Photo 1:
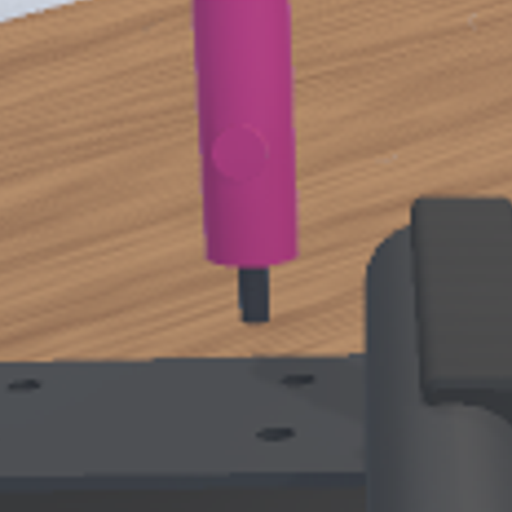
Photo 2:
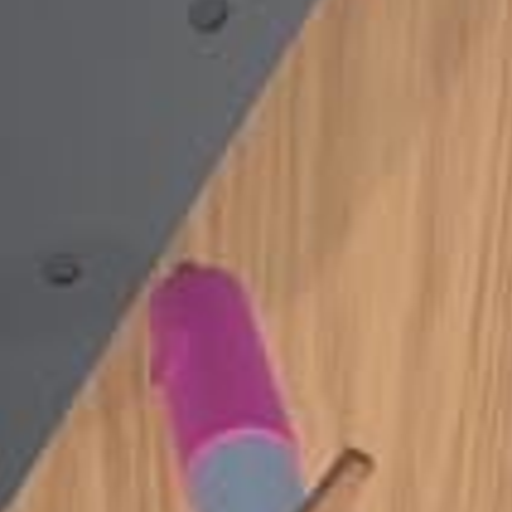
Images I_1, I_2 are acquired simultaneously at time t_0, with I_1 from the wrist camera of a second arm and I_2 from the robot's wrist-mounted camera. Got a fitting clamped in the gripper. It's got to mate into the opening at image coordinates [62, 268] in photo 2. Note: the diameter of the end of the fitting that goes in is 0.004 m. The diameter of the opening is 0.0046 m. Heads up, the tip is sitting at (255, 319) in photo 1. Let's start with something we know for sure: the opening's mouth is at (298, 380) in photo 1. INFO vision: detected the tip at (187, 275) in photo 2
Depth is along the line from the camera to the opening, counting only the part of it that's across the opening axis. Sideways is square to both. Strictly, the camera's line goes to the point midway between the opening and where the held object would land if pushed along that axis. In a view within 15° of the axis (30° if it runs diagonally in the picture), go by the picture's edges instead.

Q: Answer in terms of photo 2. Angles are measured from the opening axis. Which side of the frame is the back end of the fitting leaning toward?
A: Left
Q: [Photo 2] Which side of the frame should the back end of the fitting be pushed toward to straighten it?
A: Right
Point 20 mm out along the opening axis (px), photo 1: (288, 223)
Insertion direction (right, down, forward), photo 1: [0.05, 0.95, 0.32]
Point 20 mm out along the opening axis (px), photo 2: (80, 348)
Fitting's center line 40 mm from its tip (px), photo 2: (238, 462)
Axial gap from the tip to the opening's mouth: 4.2 mm
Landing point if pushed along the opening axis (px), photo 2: (181, 260)
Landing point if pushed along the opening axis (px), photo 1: (257, 350)
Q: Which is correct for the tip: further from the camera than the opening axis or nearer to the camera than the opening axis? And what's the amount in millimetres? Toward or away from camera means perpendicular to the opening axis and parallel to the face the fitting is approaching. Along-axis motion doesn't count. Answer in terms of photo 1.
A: Further, 14.2 mm
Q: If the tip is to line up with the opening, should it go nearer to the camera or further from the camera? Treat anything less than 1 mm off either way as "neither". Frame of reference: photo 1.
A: Nearer
